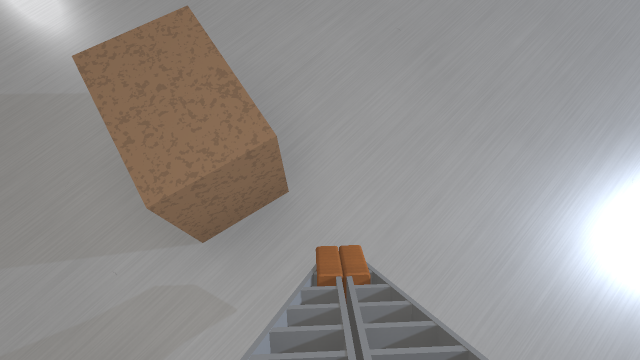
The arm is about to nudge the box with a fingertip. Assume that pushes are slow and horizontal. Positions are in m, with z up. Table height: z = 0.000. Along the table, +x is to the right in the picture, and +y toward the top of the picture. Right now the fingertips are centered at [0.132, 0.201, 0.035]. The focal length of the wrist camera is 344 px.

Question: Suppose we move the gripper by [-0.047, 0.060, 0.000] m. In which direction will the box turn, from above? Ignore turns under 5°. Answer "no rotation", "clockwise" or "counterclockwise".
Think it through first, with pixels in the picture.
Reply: The push goes from [338, 265] to [234, 133].
In the picture, it goes mostly up.
The center of mass is at [195, 133].
The push's line passes right of the center of mass.
Pushing up, right of the center of mass, turns it counterclockwise.
Answer: counterclockwise

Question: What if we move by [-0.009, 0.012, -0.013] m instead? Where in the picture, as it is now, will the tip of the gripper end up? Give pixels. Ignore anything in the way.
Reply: [316, 242]
